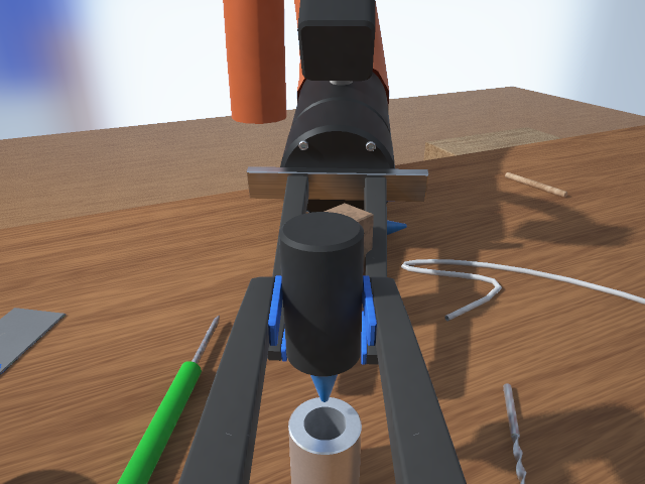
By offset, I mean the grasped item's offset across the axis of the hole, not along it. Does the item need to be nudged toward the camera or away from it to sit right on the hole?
Toward it
